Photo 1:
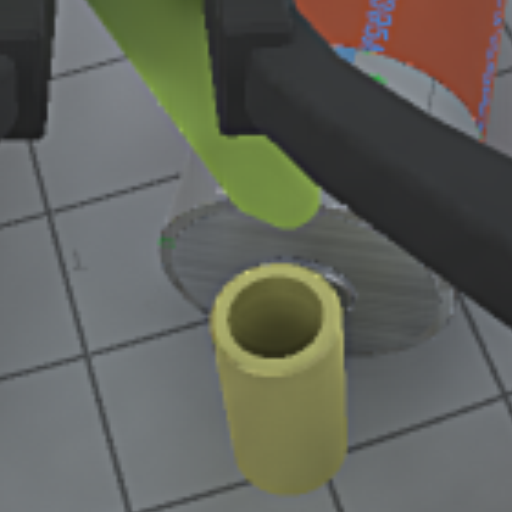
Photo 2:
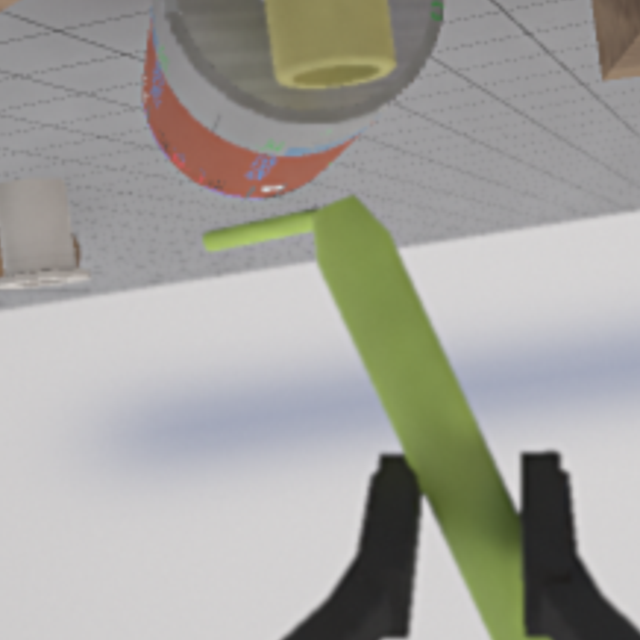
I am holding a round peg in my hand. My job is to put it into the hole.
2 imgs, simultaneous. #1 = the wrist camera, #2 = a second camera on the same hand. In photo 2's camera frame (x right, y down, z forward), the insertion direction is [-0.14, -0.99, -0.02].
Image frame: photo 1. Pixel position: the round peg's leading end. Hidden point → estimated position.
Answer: (293,204)
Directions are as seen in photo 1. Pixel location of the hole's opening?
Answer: (275,316)
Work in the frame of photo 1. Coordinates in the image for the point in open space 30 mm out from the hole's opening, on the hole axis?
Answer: (252,133)
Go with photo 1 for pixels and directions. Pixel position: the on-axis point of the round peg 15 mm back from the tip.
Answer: (231,113)
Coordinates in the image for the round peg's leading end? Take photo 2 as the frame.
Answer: (333,205)
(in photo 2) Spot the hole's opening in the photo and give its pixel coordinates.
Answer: (336,75)
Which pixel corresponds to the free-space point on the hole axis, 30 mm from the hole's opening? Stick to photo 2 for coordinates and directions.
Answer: (375,356)
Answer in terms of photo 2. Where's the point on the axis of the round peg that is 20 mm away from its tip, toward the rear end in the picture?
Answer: (410,371)
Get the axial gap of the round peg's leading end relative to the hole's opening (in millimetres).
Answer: 13.1
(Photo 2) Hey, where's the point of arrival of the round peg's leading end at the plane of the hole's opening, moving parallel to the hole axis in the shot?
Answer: (316,86)
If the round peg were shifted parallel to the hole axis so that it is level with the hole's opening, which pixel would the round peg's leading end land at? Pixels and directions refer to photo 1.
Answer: (300,277)
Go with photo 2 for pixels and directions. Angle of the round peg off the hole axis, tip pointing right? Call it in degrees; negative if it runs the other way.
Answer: -17
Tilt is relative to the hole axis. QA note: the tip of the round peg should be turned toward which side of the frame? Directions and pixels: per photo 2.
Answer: Right
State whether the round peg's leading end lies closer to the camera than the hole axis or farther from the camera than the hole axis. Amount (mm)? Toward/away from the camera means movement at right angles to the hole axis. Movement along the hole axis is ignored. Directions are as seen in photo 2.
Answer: 4.5 mm farther
